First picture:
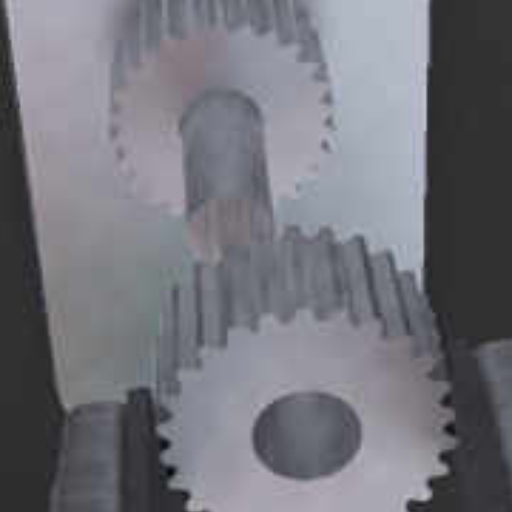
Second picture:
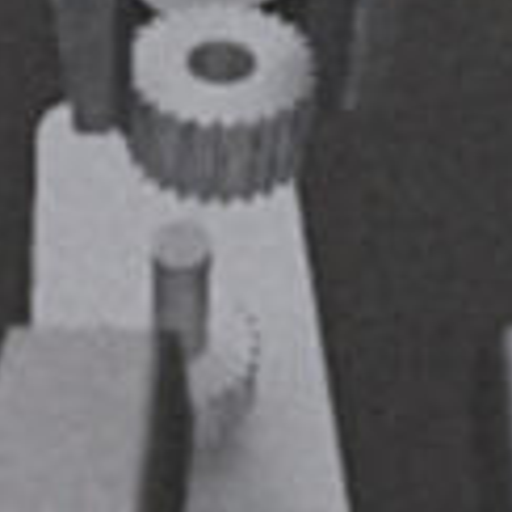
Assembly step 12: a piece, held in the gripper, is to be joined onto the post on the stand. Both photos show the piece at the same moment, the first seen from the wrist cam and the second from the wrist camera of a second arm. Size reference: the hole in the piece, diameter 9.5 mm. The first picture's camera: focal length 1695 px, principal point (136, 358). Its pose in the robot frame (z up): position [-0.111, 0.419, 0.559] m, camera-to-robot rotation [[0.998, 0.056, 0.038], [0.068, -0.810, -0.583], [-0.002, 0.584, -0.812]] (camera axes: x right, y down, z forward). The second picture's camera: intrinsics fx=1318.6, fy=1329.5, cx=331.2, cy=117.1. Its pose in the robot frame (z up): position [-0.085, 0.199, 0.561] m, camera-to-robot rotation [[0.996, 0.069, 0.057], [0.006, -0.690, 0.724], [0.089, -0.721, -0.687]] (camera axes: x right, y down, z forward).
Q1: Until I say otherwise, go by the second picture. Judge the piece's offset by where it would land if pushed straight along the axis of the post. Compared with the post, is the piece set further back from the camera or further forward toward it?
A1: Further back
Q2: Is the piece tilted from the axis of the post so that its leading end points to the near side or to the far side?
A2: Near side
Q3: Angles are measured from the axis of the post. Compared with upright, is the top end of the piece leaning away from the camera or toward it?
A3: away
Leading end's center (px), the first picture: (295, 347)
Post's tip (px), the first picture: (230, 234)
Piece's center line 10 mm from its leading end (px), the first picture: (303, 410)
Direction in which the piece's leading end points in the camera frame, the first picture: [0.01, -0.55, 0.83]
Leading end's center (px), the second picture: (218, 139)
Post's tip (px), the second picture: (181, 243)
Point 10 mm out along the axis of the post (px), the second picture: (182, 197)
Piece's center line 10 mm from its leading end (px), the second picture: (220, 84)
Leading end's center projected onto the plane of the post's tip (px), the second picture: (214, 240)
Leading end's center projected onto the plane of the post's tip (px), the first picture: (279, 227)
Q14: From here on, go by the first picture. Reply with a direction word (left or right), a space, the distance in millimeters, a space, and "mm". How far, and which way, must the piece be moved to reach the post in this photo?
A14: left 5.0 mm
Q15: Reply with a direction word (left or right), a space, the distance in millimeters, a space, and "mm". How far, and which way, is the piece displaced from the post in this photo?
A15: right 5.0 mm
